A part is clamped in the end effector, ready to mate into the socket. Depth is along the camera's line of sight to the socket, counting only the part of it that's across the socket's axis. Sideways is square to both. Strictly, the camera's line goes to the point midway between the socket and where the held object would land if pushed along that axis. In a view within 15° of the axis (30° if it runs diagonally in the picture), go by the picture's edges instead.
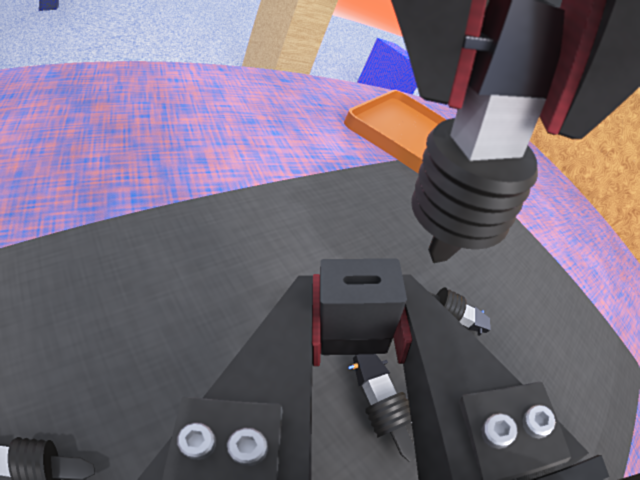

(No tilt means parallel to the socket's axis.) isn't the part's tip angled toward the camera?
no

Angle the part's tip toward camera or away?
toward

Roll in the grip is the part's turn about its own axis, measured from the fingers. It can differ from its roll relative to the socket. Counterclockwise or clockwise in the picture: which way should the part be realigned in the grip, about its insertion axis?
clockwise

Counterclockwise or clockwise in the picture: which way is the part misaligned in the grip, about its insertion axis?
counterclockwise

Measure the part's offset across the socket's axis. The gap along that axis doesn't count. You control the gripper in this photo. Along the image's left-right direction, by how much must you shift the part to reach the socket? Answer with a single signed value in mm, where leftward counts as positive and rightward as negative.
+14.3 mm

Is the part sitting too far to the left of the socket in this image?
No

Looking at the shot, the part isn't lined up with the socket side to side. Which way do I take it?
Left

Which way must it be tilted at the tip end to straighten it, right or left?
right

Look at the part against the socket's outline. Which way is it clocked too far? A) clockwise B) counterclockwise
B

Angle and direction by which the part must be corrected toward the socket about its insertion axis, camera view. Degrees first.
11° clockwise
